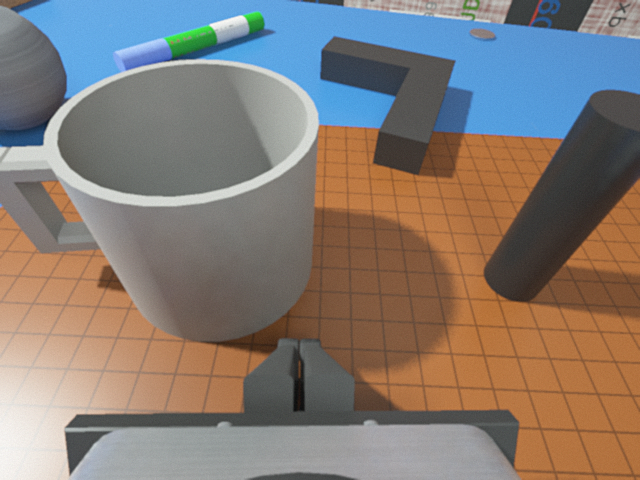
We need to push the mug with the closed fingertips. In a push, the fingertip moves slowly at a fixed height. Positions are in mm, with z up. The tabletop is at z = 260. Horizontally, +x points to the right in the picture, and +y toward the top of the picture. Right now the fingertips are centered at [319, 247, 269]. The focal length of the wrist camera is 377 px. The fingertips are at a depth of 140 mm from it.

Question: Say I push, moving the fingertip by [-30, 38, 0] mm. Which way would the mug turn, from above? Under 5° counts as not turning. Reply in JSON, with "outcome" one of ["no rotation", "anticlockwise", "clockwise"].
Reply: {"outcome": "no rotation"}

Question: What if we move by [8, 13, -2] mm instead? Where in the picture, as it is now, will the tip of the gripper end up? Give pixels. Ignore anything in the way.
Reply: [321, 335]

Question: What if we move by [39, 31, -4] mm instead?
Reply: [391, 301]
